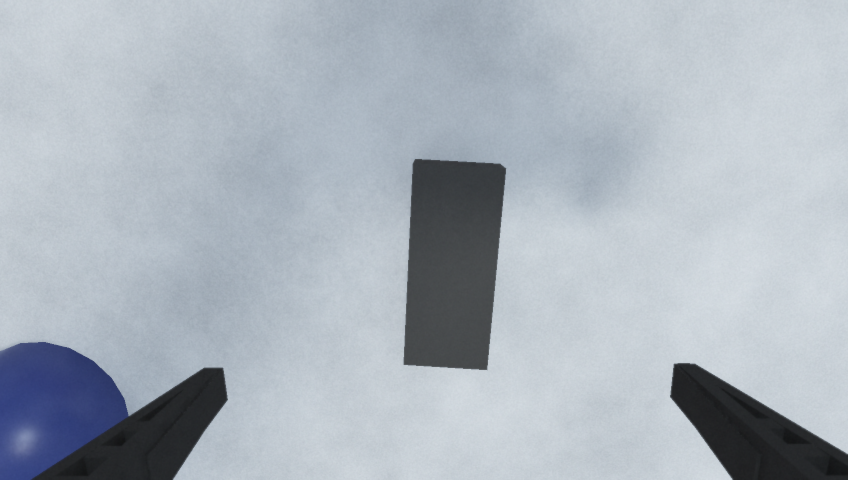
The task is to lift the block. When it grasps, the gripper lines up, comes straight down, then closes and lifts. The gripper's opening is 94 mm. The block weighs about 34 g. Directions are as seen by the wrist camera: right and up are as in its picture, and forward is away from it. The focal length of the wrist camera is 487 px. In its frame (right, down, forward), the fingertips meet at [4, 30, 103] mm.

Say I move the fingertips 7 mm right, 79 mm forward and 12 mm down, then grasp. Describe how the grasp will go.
It's held firmly, and lifts cleanly.

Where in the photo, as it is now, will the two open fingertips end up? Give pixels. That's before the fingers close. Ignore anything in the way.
[330, 353] and [582, 350]

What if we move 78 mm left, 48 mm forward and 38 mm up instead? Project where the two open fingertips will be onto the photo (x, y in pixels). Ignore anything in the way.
[37, 217] and [335, 210]

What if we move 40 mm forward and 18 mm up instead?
[281, 282] and [600, 277]
